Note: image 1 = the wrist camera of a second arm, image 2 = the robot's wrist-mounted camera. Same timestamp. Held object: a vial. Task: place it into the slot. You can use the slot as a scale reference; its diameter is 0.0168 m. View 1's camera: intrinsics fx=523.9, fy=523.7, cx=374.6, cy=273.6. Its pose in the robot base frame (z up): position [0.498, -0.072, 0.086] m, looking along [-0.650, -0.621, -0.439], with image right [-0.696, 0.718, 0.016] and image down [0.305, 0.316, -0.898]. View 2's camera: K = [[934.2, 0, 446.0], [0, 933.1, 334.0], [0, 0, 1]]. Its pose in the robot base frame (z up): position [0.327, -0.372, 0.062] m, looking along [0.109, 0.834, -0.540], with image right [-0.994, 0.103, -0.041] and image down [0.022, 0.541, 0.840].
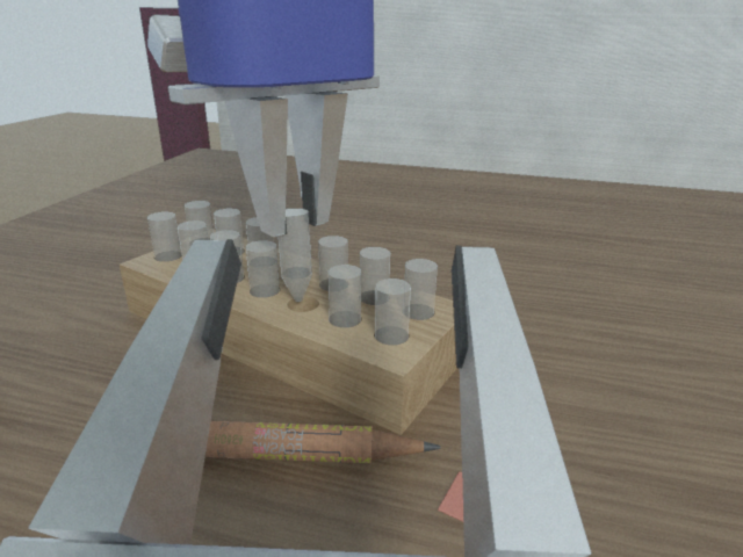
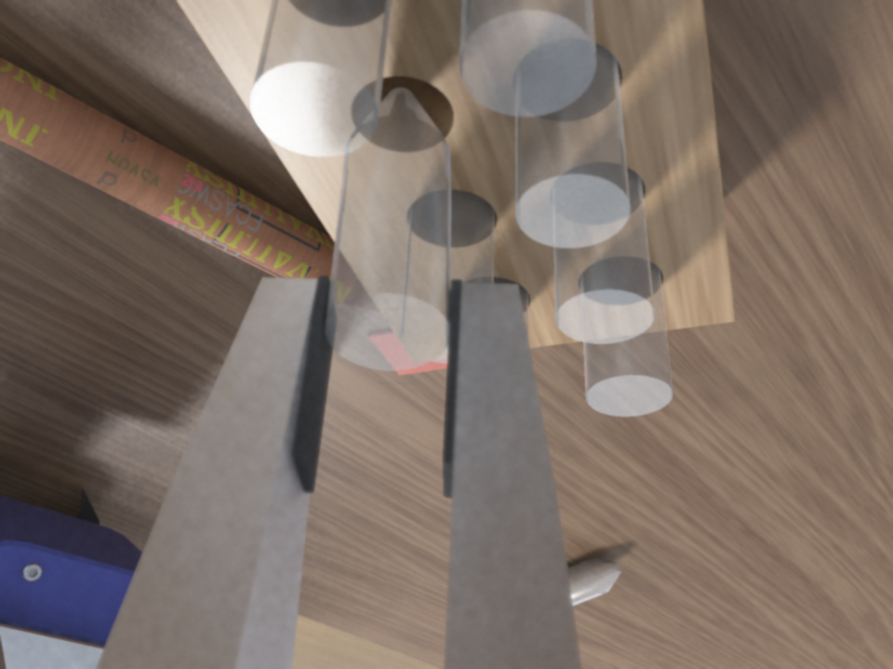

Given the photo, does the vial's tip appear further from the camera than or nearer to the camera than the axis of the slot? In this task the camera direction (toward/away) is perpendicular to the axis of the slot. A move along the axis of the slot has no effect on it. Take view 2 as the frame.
Nearer
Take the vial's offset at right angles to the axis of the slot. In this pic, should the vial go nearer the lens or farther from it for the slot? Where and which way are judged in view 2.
Farther
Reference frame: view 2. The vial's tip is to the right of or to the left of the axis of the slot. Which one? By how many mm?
Left, 0.5 mm
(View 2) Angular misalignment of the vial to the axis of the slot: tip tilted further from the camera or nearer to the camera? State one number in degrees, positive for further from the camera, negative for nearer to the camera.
6
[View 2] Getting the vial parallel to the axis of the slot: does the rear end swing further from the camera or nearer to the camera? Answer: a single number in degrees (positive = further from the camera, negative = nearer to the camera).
6
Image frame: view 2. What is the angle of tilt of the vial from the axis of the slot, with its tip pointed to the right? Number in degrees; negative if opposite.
-2
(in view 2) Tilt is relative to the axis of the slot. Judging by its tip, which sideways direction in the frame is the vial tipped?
Left
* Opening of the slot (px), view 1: (303, 304)
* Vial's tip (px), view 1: (298, 300)
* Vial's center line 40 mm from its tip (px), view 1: (293, 227)
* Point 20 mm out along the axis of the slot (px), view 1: (301, 269)
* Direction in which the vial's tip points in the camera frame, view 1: [0.02, 0.94, 0.35]
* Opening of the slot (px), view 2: (402, 115)
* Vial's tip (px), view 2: (401, 97)
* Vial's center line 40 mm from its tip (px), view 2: (390, 287)
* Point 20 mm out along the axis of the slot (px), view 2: (393, 210)
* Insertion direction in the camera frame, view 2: [0.04, -0.84, 0.54]
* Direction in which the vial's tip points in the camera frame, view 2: [0.00, -0.78, 0.62]
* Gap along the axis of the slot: 0.4 mm
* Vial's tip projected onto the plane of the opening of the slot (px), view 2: (401, 96)
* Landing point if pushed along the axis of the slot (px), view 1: (298, 301)
